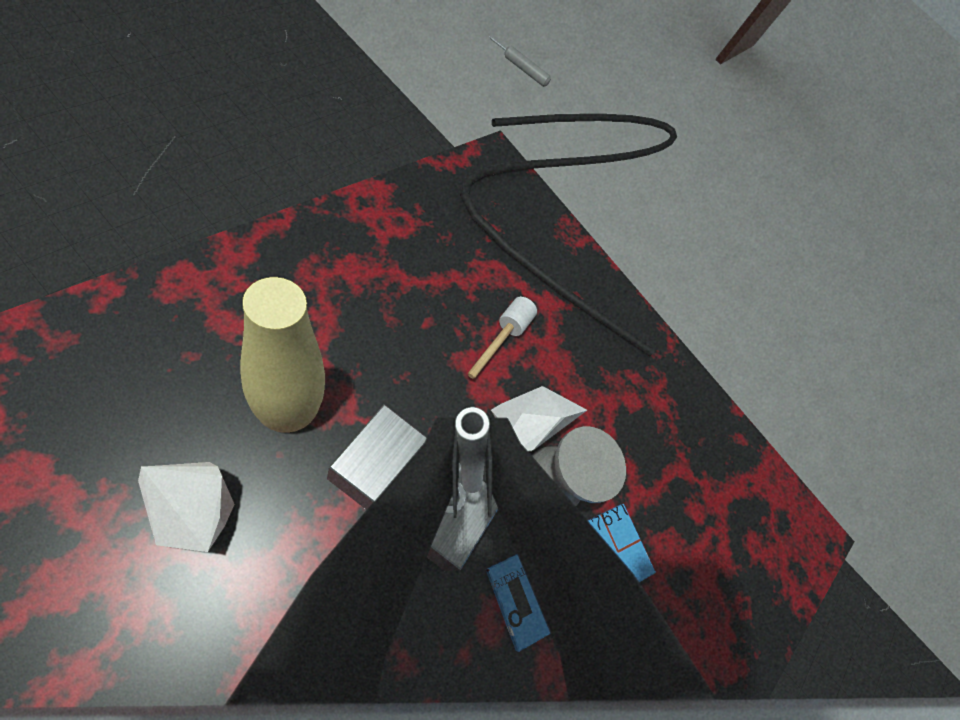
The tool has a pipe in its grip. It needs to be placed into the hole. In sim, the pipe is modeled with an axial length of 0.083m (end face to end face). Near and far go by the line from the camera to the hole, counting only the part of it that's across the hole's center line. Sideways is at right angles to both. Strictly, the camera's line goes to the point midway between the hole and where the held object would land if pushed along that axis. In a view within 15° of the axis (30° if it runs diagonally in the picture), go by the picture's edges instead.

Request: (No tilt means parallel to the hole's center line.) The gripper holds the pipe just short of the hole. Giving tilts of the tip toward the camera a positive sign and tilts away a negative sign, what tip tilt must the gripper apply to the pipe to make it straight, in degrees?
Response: +15°
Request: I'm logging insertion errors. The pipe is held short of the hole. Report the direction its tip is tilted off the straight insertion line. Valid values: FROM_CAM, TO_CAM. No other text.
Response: FROM_CAM
